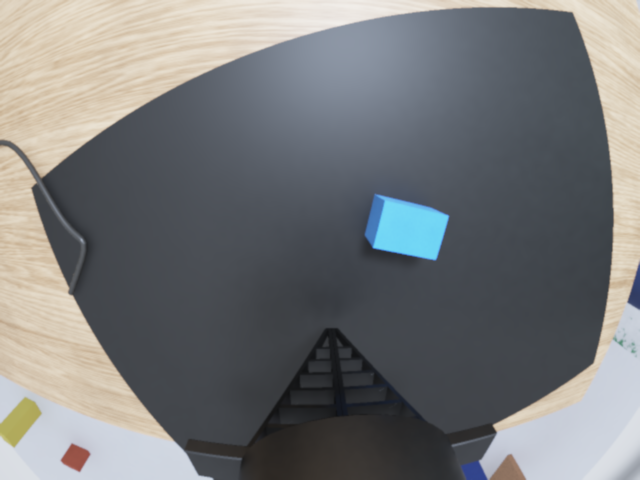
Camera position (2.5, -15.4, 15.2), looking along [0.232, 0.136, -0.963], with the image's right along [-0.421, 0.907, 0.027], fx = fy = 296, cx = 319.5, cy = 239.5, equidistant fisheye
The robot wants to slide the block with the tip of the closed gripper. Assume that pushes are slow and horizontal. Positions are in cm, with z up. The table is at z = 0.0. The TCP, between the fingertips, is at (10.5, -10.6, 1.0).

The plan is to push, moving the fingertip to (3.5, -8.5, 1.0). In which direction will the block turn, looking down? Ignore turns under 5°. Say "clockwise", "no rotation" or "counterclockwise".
counterclockwise
